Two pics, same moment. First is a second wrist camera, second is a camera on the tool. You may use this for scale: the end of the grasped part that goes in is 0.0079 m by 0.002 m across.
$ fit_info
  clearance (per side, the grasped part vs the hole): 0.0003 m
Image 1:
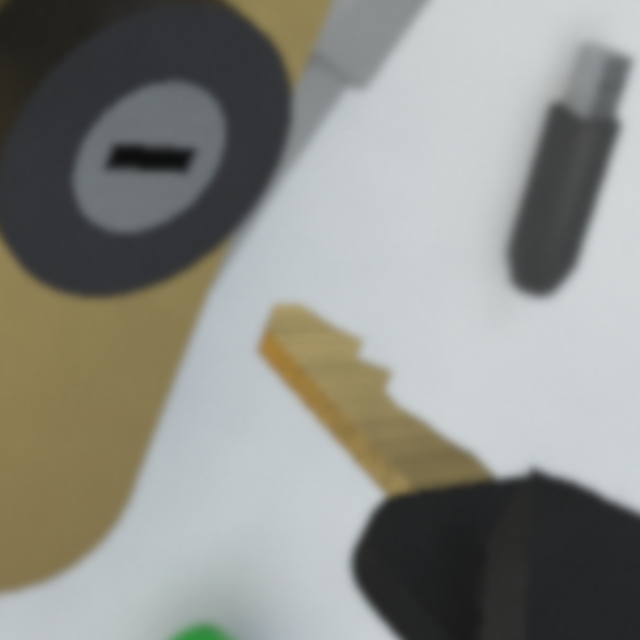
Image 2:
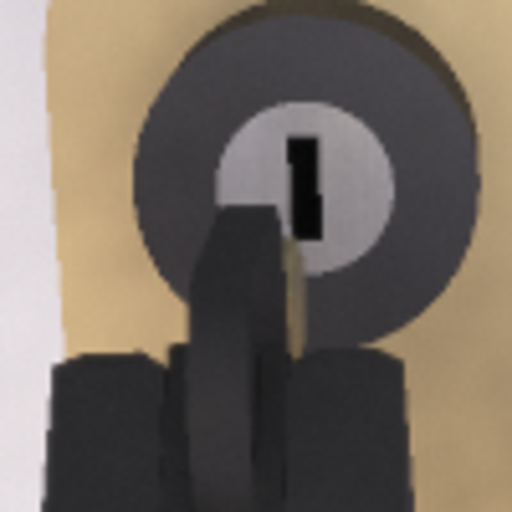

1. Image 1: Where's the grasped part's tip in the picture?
(282, 314)

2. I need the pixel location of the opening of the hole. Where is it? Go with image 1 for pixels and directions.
(151, 158)

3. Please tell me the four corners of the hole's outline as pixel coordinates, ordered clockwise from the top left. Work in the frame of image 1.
(112, 141), (197, 147), (187, 173), (102, 169)

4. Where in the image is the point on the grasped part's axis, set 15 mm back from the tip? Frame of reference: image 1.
(404, 444)

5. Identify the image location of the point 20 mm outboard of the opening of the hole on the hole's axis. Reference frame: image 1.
(280, 294)

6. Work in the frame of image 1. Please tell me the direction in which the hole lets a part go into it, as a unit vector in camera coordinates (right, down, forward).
[-0.67, -0.61, 0.41]

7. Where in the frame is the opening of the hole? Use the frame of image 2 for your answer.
(305, 188)

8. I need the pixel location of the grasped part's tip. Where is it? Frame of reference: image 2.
(290, 273)

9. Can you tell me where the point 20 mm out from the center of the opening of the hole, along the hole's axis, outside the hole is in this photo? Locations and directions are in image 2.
(284, 257)

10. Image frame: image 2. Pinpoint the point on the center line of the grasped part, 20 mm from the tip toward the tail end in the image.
(265, 369)

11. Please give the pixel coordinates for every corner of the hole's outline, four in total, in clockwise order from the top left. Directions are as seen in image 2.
(286, 136), (319, 135), (323, 240), (291, 241)

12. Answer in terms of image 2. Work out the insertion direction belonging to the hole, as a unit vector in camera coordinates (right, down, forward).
[0.04, -0.24, 0.97]

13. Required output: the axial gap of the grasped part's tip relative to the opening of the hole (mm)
21.6 mm

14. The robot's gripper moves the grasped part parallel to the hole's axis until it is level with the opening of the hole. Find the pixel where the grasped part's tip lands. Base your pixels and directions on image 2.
(312, 197)

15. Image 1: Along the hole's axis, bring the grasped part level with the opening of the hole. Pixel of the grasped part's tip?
(142, 163)

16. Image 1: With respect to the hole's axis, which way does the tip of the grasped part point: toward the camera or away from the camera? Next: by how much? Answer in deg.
0°
